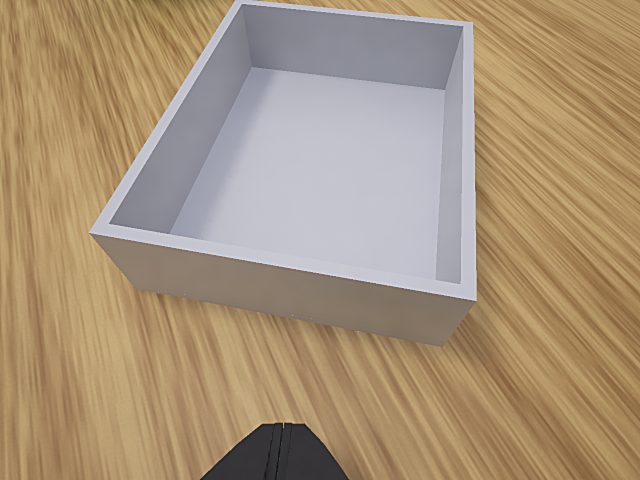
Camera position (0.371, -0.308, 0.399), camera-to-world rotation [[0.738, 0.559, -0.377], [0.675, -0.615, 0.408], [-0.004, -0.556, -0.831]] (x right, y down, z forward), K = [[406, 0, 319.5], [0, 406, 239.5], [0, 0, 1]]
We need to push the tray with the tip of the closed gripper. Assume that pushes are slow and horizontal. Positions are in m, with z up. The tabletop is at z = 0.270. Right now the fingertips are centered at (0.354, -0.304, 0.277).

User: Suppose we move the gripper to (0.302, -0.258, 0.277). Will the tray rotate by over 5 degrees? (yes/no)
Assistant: yes

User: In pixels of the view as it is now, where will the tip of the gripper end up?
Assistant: (274, 235)

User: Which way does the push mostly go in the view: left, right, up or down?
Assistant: up

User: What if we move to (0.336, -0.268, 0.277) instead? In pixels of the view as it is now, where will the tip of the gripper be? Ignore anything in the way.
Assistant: (325, 312)

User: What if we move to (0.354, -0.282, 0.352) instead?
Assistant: (353, 246)

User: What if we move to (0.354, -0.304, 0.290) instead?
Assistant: (280, 439)
